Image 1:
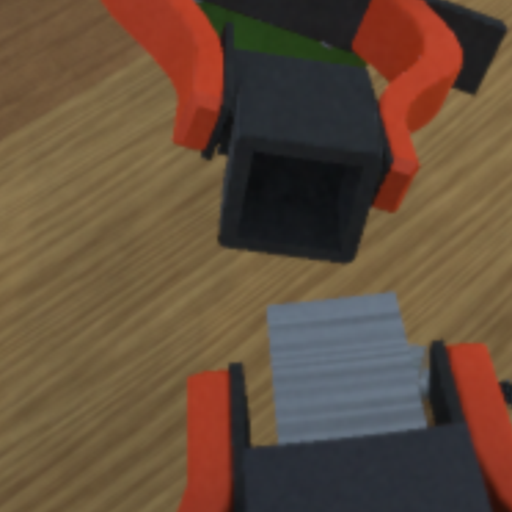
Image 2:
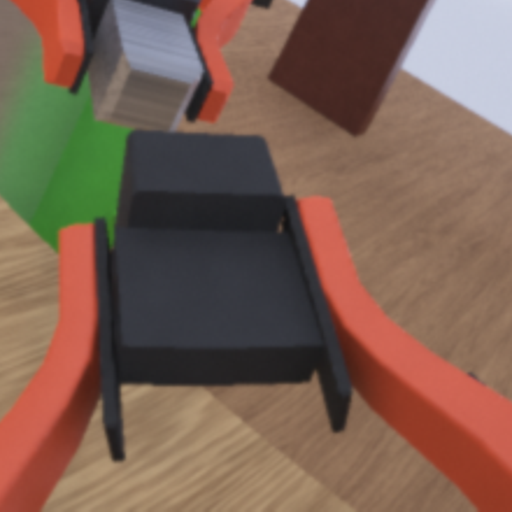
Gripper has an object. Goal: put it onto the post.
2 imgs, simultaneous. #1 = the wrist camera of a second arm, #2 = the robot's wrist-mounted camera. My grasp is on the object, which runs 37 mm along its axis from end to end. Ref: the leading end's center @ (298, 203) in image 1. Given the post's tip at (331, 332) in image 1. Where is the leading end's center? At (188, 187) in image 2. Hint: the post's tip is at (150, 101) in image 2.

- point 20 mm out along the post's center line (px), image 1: (316, 236)
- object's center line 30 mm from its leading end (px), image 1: (296, 97)
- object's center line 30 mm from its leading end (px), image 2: (213, 325)
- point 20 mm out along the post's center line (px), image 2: (167, 169)
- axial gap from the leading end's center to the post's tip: 26.1 mm
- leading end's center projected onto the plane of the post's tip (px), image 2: (163, 97)
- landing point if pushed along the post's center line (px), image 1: (315, 325)

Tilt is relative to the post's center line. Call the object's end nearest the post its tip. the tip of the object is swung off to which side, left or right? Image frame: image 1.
left

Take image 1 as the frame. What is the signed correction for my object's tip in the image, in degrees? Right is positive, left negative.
4°

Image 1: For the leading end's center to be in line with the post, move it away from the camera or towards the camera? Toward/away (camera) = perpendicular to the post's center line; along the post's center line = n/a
away

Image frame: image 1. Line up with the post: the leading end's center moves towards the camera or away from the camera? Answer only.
away

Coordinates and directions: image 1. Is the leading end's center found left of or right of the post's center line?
left

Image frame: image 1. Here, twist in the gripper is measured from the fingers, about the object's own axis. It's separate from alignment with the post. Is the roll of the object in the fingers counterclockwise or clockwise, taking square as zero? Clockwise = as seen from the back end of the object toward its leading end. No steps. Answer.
clockwise

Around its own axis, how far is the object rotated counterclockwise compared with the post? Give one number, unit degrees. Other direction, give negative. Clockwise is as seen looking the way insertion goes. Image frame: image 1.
14

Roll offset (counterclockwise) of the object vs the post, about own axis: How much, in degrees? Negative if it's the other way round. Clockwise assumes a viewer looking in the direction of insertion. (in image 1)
14
